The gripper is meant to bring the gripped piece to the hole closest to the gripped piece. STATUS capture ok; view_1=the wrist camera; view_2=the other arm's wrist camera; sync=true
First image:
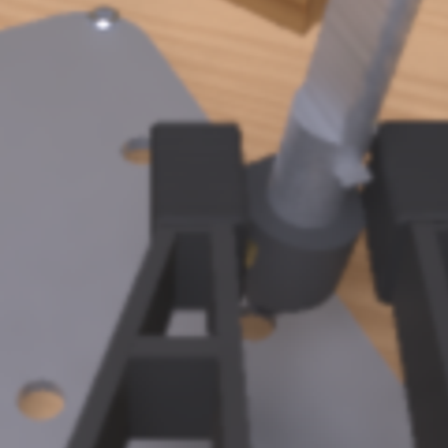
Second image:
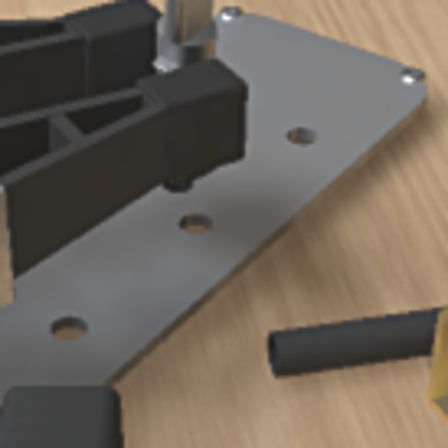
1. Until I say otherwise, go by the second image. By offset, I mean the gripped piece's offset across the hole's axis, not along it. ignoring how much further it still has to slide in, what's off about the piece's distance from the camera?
it's too close

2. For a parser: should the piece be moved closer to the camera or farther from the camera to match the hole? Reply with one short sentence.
It should be moved farther from the camera.

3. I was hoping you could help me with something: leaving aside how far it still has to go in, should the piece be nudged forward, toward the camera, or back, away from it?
back

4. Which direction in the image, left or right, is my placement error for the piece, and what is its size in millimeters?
Left, 3 mm

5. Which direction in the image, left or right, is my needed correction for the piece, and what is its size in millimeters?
Right, 3 mm

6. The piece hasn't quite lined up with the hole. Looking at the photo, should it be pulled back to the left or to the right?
It should be pulled back to the right.

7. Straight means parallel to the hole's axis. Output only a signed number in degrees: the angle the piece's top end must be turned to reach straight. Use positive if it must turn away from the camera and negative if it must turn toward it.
8

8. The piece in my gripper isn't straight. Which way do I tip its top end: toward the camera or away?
Away from the camera.

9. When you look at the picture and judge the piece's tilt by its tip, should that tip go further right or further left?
The tip should go further right.

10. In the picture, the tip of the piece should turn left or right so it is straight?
right

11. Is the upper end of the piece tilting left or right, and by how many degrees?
Right, 3 degrees
